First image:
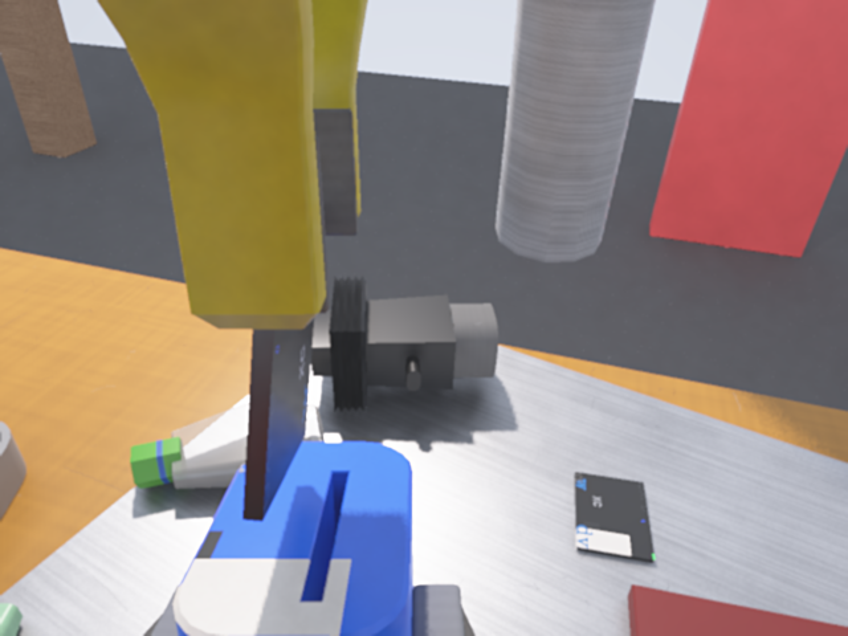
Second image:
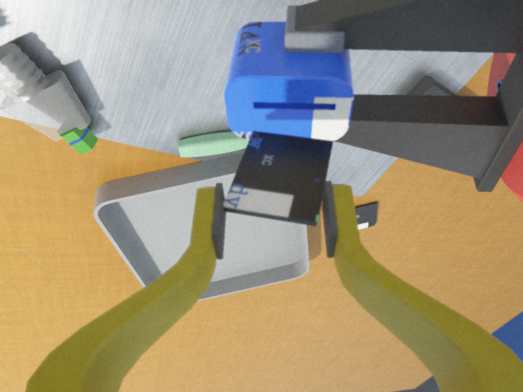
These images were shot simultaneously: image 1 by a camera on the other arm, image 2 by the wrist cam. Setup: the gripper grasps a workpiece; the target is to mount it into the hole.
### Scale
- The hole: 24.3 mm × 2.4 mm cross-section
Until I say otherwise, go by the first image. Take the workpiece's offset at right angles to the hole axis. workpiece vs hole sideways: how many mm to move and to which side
5.3 mm, right
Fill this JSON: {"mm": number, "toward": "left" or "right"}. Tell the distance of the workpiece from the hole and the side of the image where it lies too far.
{"mm": 5.3, "toward": "left"}
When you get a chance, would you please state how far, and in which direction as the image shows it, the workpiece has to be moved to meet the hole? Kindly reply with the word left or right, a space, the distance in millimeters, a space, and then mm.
right 5.3 mm
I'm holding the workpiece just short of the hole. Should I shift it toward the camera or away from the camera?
I should shift it toward the camera.
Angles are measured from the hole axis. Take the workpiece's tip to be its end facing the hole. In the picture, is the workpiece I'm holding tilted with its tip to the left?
Yes
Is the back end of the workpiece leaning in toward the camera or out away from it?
away
